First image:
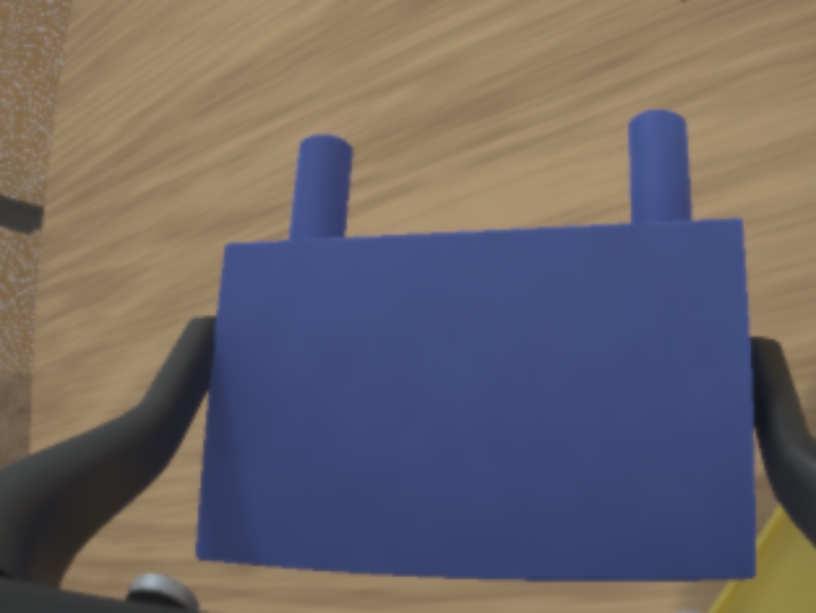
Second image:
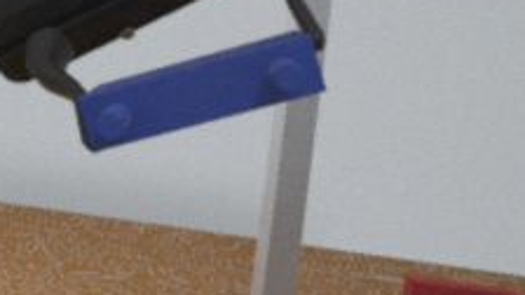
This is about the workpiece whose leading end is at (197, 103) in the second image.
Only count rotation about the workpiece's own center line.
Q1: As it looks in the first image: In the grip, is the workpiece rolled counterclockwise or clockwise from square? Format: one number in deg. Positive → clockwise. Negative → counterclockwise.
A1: -10

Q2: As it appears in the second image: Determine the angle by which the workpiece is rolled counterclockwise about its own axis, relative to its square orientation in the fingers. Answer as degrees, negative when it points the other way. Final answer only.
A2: -10

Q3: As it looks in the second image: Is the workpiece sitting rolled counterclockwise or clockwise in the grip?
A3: clockwise
